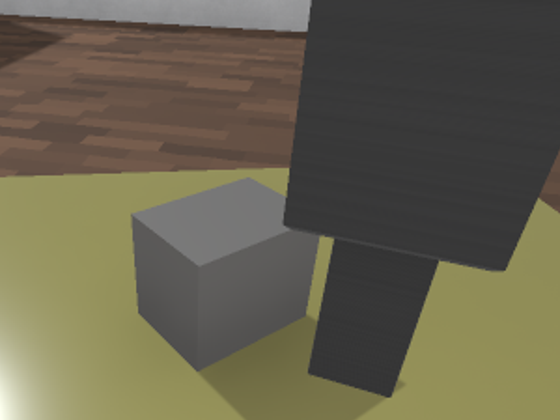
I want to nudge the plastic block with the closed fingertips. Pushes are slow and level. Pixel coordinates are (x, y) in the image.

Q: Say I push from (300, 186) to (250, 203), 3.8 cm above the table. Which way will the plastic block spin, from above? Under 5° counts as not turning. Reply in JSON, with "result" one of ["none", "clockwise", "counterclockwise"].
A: {"result": "counterclockwise"}
